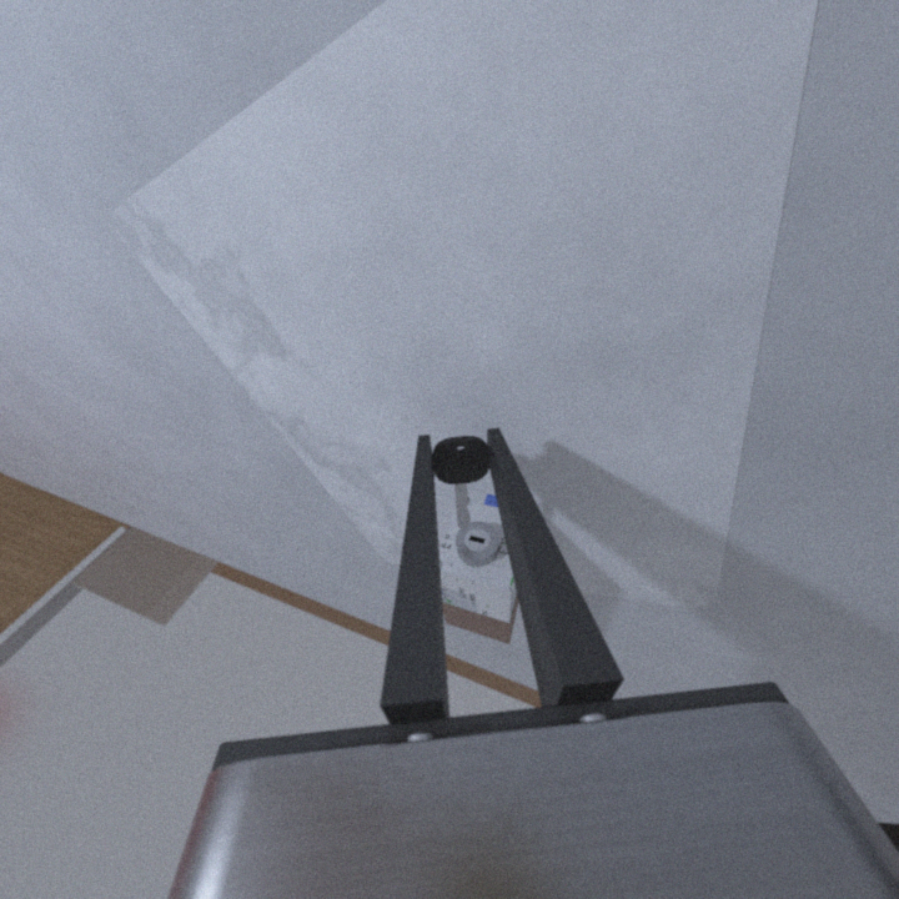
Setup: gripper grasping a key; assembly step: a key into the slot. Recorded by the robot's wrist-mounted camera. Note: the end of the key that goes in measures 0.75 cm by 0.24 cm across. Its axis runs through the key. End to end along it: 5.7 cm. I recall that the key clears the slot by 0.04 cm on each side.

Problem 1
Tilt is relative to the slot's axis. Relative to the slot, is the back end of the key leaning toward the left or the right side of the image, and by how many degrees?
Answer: Toward the right side, 2 degrees

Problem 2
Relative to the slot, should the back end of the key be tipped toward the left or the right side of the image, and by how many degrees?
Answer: Toward the left side, 2 degrees

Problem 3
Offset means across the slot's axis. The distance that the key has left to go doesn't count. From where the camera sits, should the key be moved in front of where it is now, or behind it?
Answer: in front

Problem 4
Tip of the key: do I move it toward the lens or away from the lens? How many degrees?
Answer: Away from the lens, 5°

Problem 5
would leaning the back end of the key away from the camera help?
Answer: no

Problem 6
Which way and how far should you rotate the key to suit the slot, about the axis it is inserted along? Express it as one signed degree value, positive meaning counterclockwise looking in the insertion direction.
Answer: -24°

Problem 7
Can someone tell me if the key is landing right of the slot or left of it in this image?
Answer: It's landing left of it.
